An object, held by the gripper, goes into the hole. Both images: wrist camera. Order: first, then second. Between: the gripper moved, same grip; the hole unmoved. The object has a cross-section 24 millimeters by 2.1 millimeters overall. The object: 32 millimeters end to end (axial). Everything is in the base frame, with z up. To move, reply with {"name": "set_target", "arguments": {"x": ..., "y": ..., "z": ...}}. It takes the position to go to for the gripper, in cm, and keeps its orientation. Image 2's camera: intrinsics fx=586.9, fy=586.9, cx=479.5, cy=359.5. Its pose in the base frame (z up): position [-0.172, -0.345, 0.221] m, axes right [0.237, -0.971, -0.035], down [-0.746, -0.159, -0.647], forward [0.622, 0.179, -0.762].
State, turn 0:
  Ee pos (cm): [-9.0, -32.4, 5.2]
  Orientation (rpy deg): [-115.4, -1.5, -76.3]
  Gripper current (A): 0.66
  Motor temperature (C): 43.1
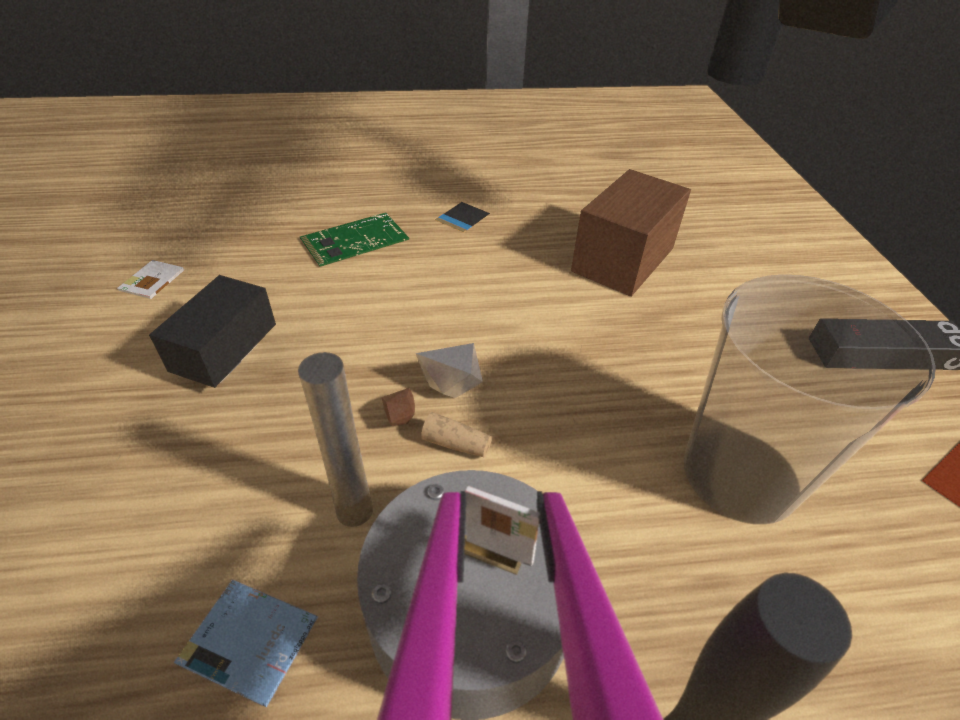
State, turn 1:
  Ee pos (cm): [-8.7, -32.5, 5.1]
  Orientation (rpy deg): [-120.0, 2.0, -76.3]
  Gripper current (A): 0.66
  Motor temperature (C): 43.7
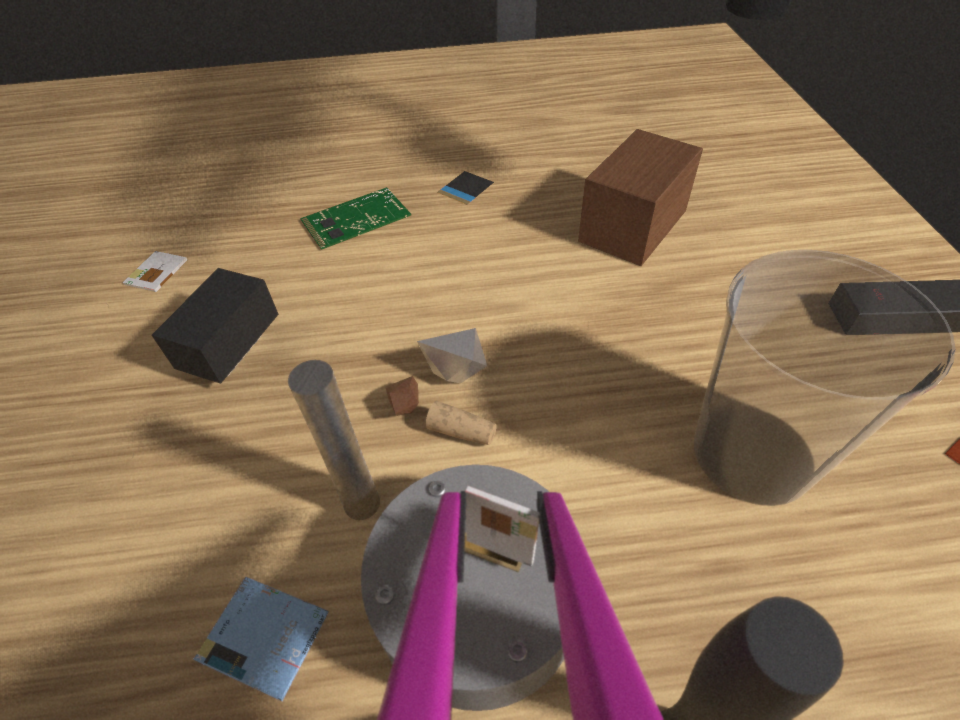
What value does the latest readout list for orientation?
[-120.0, 2.0, -76.3]
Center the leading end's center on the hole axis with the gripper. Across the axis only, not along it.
{"name": "set_target", "arguments": {"x": -8.3, "y": -31.9, "z": 5.1}}
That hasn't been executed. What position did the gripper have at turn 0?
[-9.0, -32.4, 5.2]
